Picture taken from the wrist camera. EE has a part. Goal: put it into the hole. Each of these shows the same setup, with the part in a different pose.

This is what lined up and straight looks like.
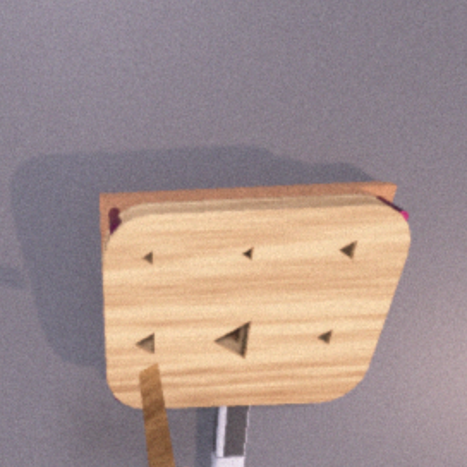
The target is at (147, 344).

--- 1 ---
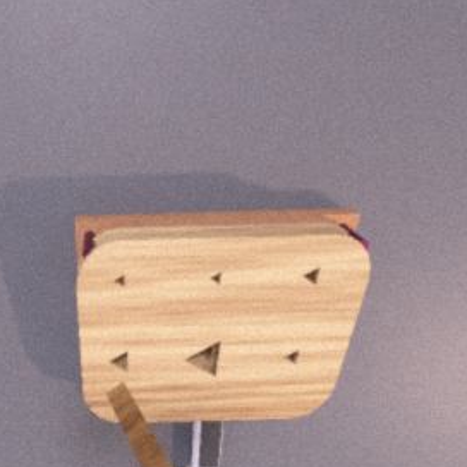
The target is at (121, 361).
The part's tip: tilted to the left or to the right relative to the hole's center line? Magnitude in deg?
left, 11°
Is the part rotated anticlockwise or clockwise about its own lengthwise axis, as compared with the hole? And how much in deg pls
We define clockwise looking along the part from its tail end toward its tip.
anticlockwise, 1°
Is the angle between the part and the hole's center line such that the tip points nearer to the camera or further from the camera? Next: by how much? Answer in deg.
further, 7°
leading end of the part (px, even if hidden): (117, 391)
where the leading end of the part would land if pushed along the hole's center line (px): (116, 359)

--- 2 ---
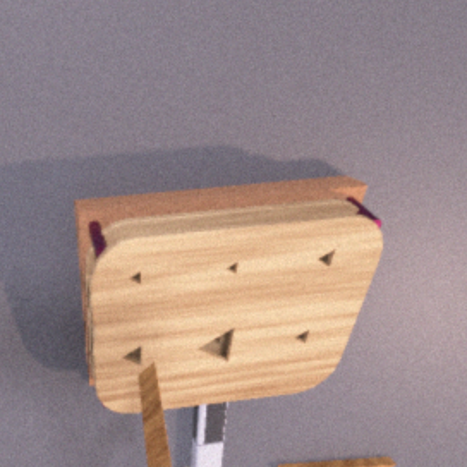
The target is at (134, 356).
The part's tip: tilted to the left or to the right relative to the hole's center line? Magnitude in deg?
right, 5°
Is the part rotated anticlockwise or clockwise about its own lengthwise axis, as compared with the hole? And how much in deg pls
anticlockwise, 11°
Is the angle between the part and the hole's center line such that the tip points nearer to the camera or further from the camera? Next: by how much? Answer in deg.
further, 10°
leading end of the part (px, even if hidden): (150, 371)
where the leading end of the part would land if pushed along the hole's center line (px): (139, 340)

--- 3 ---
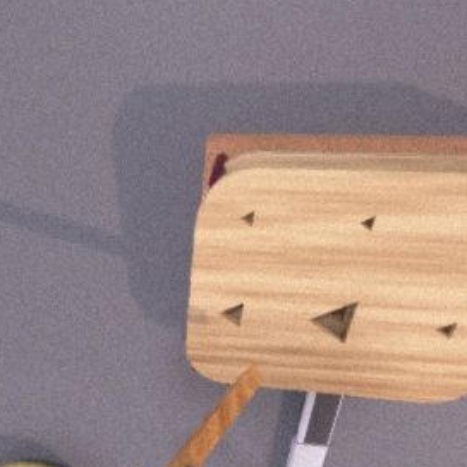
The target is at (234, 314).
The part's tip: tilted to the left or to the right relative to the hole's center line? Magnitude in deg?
right, 20°
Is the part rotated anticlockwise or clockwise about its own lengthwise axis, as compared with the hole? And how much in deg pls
anticlockwise, 27°
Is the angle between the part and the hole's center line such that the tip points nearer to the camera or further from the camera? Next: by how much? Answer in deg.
further, 3°
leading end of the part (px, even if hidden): (253, 371)
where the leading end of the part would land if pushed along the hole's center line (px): (256, 337)

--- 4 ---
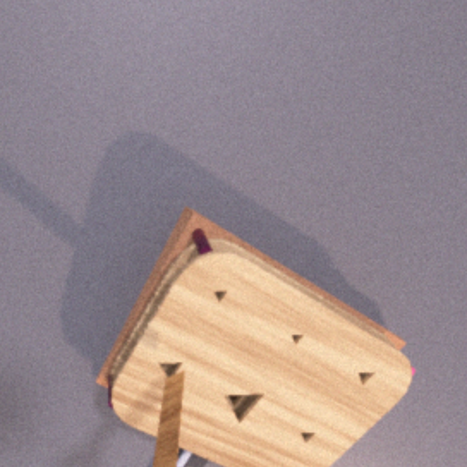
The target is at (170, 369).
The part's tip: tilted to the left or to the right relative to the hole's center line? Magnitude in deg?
right, 8°
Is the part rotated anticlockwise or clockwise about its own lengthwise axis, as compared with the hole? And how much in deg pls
anticlockwise, 30°
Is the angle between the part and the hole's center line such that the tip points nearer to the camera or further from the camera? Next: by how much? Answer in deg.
further, 5°
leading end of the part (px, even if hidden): (177, 379)
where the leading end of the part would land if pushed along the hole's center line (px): (174, 363)
